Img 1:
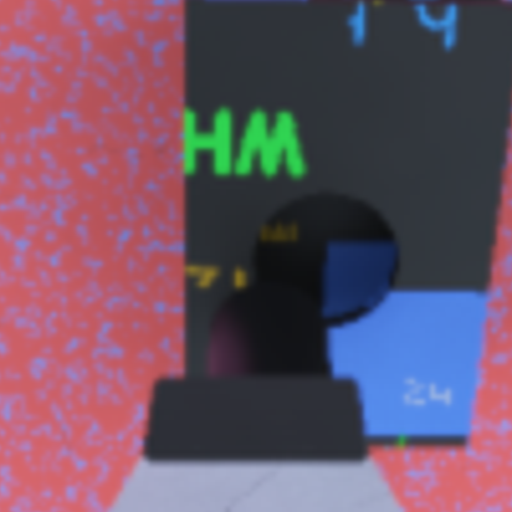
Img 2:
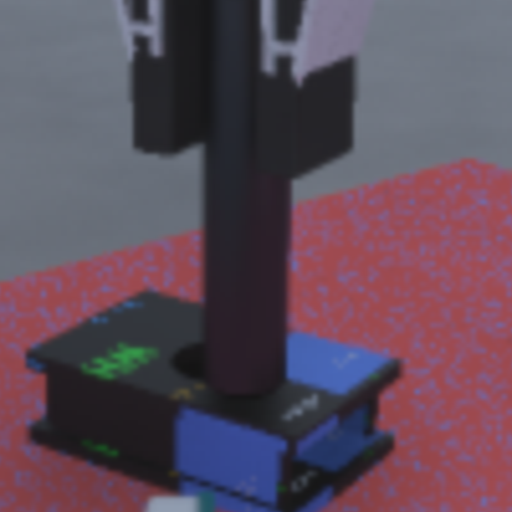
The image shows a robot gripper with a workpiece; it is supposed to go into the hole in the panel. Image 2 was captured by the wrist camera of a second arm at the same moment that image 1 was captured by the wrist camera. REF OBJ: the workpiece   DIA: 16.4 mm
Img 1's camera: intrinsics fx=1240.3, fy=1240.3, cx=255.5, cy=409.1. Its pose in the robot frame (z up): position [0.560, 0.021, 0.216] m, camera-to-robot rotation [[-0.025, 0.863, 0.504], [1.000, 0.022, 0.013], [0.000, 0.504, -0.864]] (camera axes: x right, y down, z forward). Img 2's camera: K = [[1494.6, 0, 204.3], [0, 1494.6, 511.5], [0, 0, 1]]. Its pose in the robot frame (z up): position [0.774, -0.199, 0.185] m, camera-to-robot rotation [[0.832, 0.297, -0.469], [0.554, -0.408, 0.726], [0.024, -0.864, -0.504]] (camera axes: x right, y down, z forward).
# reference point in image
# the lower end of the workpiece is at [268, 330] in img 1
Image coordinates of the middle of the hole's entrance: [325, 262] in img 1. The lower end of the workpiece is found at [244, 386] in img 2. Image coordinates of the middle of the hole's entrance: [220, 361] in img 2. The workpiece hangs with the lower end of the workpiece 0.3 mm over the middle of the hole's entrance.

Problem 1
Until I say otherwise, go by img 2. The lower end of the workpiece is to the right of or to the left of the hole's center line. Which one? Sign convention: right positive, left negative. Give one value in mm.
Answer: 5

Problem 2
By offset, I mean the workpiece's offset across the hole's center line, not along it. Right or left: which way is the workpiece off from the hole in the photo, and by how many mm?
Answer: Right, 5 mm

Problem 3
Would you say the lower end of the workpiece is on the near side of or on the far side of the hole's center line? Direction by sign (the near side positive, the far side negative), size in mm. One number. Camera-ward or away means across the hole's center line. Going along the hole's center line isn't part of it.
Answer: 12

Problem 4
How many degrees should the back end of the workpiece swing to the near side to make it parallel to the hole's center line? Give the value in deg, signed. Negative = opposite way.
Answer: 1

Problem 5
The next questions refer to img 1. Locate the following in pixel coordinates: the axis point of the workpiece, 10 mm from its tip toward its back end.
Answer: [269, 362]

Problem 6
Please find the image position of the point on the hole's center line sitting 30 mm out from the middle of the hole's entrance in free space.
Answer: [338, 367]

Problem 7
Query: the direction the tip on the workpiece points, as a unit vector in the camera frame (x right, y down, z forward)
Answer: [0.00, -0.48, 0.88]

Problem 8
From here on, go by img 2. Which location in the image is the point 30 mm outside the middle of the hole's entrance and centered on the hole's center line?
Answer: [224, 217]

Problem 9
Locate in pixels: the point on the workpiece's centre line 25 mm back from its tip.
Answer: [245, 262]

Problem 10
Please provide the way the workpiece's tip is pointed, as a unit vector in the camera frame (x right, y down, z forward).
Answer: [0.00, 0.87, 0.49]

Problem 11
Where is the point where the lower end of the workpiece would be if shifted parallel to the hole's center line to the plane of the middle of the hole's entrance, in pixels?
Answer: [243, 388]

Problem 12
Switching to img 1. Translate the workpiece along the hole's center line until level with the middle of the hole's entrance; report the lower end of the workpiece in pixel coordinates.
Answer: [268, 329]

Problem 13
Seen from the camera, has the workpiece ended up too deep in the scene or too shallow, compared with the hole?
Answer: Too deep

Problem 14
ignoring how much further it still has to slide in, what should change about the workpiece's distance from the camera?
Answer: make it closer
